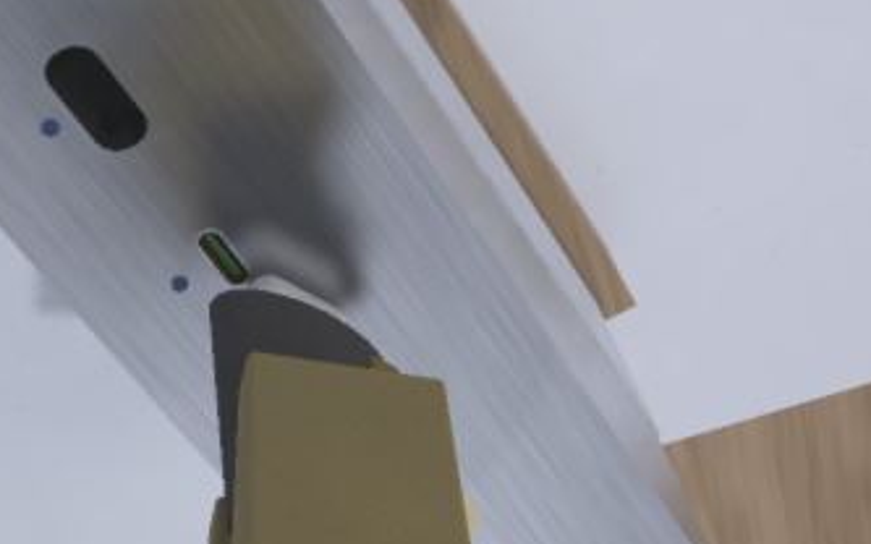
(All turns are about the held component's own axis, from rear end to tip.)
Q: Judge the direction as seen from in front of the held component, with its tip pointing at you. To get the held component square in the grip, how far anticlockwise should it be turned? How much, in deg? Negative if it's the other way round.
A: -27
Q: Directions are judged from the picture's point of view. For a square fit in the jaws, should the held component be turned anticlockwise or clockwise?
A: anticlockwise
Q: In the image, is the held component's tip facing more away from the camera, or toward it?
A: away
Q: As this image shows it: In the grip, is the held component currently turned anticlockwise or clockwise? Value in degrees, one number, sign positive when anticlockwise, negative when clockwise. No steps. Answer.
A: -27
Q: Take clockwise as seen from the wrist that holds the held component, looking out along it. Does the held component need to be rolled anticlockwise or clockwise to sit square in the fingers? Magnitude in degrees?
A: anticlockwise, 27°
